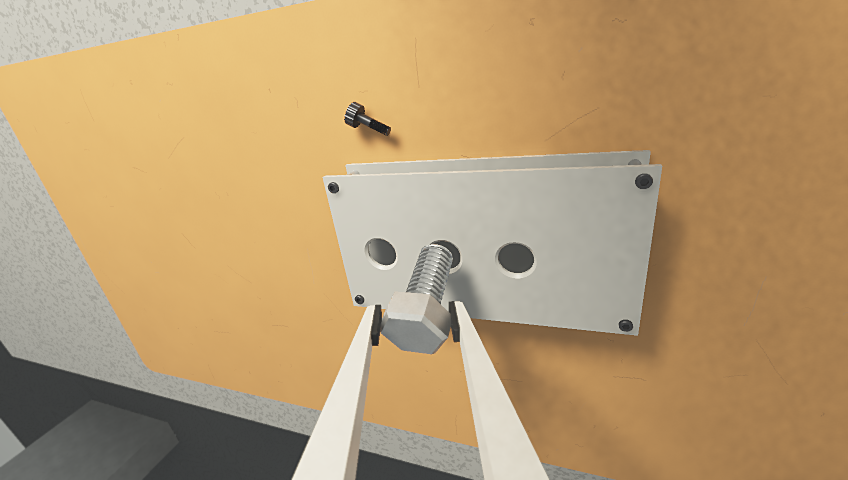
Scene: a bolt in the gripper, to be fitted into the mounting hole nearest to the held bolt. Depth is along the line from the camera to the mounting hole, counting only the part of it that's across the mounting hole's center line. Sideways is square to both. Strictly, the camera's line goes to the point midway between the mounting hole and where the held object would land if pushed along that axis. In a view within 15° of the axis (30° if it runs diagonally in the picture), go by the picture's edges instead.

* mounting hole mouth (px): (443, 257)
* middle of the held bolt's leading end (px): (436, 255)
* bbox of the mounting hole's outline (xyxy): [428, 242, 460, 271]
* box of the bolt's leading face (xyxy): [421, 244, 452, 266]
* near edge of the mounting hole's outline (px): (451, 245)
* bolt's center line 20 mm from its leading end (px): (426, 288)
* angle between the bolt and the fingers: 27°
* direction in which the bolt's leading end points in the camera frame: [0.25, -0.67, 0.70]
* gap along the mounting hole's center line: 11.3 mm
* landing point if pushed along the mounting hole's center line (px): (443, 244)
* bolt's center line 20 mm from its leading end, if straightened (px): (422, 277)
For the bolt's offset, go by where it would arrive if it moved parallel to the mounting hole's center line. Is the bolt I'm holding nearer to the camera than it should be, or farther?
It's nearer than it should be.
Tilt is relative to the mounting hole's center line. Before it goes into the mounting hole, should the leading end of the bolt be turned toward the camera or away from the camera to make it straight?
away
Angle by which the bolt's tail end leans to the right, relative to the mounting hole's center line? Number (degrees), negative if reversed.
10
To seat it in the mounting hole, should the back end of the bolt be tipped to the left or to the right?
left
